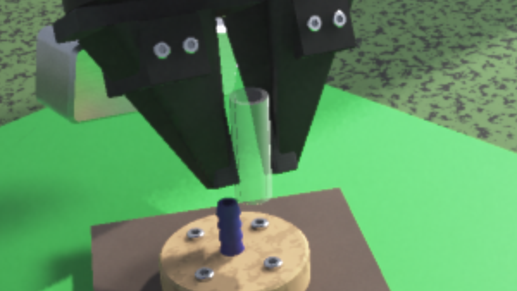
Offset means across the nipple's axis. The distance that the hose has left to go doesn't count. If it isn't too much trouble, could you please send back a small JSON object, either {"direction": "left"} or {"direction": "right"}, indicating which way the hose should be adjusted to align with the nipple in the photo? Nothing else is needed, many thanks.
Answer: {"direction": "left"}

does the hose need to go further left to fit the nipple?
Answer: yes

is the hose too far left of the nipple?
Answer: no

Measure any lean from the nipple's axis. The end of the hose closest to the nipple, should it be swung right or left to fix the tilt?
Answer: It should be swung right.

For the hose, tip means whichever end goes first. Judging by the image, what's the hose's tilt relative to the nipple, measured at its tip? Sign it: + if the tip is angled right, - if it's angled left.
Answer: -2°

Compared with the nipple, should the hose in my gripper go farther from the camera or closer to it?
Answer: It should go farther from the camera.
